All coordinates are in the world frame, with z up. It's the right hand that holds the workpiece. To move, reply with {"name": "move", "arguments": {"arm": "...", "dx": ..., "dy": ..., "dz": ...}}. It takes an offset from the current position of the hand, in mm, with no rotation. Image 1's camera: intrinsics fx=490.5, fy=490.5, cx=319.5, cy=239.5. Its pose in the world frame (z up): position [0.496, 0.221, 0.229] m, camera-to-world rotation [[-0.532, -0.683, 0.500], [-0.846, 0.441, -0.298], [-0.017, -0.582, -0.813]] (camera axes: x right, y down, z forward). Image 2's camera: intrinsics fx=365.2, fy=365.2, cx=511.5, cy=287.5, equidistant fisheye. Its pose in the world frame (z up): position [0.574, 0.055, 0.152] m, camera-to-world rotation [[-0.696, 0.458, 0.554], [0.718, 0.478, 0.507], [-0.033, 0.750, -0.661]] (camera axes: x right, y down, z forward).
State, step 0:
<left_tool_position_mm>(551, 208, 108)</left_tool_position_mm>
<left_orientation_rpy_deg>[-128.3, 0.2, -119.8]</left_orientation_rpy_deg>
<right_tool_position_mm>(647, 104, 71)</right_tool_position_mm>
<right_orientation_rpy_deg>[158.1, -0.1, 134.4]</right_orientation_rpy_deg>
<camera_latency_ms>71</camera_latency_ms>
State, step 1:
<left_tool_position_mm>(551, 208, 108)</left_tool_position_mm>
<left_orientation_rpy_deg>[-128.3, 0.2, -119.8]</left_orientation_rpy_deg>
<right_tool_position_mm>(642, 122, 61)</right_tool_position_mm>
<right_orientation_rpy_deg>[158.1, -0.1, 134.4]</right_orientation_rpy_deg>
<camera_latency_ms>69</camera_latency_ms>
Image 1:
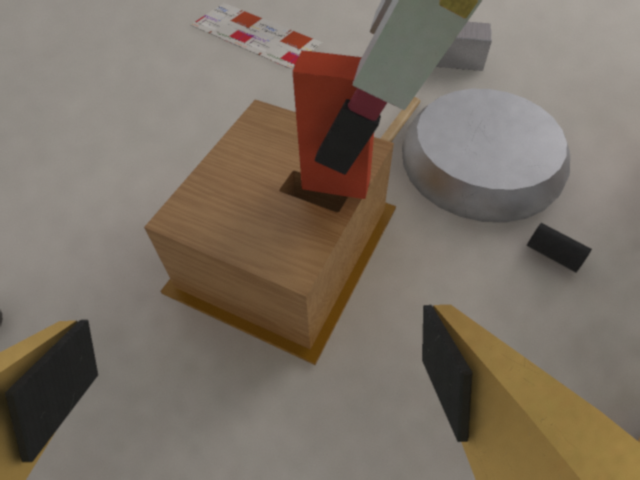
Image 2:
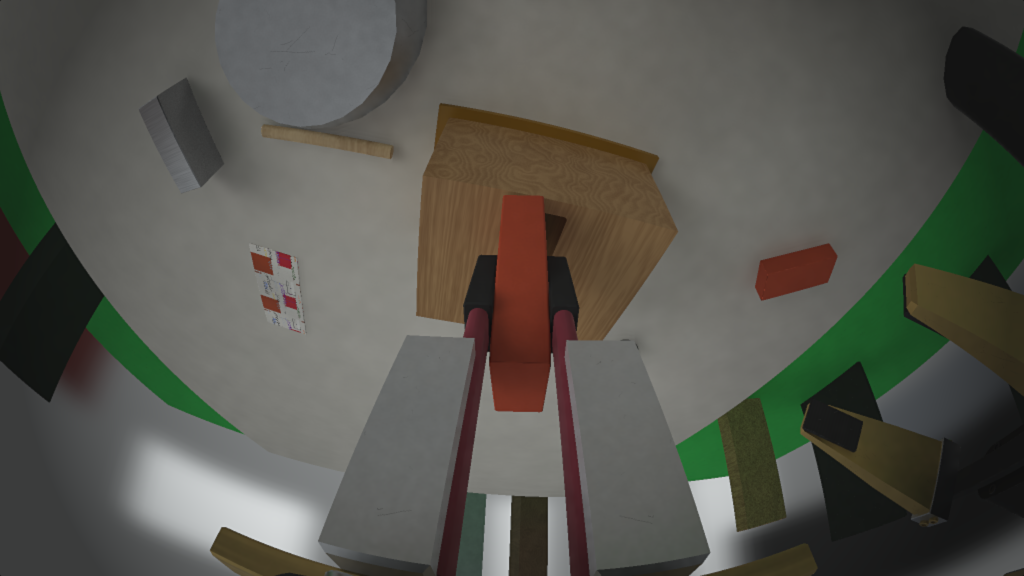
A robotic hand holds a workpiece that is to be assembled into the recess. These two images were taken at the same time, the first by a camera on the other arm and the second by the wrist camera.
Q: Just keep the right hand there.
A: {"name": "move", "arguments": {"arm": "right", "dx": 0, "dy": 0, "dz": 0}}

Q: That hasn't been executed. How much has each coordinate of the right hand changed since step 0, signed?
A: (-5, 18, -10)

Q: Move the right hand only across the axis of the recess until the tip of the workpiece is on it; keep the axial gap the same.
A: {"name": "move", "arguments": {"arm": "right", "dx": 3, "dy": 12, "dz": 0}}
